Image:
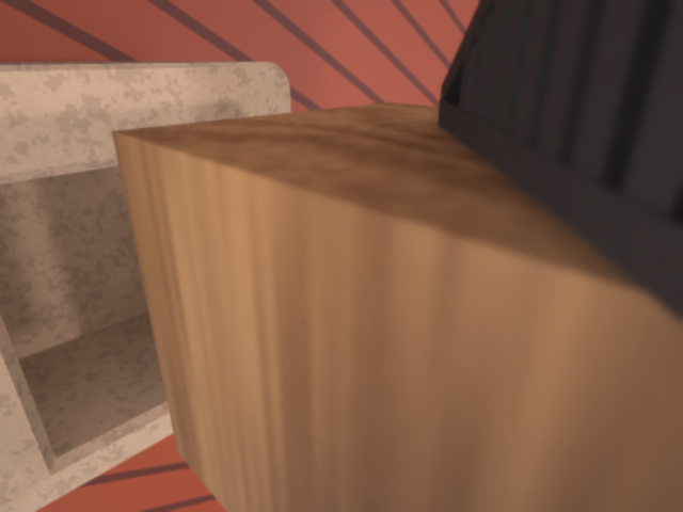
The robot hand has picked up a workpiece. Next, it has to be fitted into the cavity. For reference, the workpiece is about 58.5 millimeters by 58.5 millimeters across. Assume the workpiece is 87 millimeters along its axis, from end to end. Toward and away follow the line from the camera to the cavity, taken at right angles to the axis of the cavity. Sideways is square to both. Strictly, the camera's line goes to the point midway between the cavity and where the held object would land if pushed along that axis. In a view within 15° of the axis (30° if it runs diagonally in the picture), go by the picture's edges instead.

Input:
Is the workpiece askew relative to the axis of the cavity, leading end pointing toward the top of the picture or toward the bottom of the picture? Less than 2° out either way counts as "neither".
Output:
neither
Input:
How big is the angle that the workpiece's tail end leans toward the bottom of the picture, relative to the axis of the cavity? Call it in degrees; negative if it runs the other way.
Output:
-1
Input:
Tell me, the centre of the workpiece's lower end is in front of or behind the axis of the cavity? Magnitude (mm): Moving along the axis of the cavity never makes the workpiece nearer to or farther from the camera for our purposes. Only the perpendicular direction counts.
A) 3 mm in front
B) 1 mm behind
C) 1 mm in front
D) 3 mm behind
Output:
D
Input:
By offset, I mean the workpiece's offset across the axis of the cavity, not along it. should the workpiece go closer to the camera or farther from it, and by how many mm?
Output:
closer to the camera, 3 mm
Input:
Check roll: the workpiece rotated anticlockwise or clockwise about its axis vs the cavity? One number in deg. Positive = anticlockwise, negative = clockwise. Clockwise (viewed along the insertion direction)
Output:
0
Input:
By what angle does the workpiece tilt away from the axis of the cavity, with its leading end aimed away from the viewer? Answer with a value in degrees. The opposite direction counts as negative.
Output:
-2
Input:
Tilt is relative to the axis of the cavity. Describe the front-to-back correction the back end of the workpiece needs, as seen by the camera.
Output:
Leaning toward the camera
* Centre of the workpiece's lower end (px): [291, 263]
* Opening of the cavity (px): [170, 294]
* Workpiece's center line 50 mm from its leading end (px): [536, 380]
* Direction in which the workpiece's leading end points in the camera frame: [-0.72, -0.30, 0.63]
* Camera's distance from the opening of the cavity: 10.7 cm
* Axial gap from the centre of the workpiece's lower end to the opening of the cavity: 25 mm
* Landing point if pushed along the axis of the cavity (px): [227, 231]
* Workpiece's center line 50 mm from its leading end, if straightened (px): [531, 382]
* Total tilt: 2°
